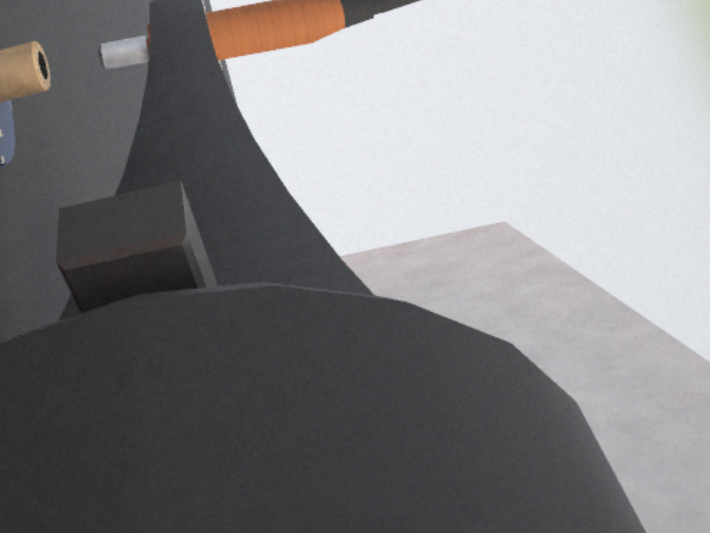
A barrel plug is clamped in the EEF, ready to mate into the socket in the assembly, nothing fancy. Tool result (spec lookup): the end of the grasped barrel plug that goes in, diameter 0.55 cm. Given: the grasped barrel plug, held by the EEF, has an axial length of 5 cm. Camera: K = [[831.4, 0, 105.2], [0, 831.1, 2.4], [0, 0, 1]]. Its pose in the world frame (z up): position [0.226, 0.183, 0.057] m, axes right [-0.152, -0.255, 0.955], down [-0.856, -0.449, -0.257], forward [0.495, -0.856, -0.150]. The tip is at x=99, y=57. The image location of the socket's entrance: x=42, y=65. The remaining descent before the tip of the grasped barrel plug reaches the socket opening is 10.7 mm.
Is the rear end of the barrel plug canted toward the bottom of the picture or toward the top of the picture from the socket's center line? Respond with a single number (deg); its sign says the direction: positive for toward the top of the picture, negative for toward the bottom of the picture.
-4

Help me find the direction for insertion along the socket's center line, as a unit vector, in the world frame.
[0.00, 0.00, -1.00]

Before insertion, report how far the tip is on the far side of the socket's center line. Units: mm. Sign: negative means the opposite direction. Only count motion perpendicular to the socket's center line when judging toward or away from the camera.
6.5

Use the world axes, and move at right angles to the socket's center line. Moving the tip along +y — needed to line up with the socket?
yes

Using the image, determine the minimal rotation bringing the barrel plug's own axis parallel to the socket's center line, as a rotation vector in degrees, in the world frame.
[-4, 2, 0]
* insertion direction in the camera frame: [-0.95, 0.26, 0.15]
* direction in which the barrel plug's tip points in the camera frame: [-0.98, 0.19, 0.10]
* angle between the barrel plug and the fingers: 90 deg
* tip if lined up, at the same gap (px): x=92, y=52
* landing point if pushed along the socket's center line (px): x=51, y=69
